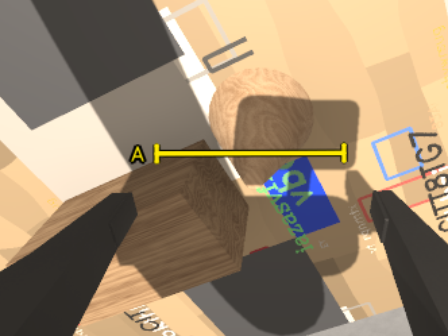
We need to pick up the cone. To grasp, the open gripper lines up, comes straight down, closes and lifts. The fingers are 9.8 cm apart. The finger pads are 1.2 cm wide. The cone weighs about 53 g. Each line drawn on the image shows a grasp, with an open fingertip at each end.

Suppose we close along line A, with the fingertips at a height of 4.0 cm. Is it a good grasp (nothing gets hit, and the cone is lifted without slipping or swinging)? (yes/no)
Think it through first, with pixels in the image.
Open fingertips: [156, 153] and [344, 152]
Way in: clear.
The fingers overlap it by 2.6 cm from their tips.
Width at the pads: 3.1 cm
Once gripped, the pads press on it about 25° from head-on.
Weight: about 53 g
Center of mass: [259, 132], 0.2 cm horizontally from the middle of where it's gripped
The pads can hold that.
Answer: yes
